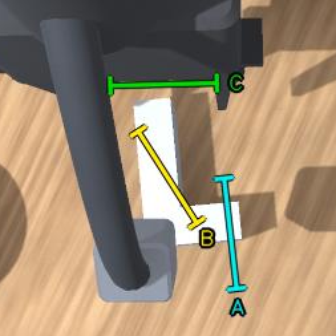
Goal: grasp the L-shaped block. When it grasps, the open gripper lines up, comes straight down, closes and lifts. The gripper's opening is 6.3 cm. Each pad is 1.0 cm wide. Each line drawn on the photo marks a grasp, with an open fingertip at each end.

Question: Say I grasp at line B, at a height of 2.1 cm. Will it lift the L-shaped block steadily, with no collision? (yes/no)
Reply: no
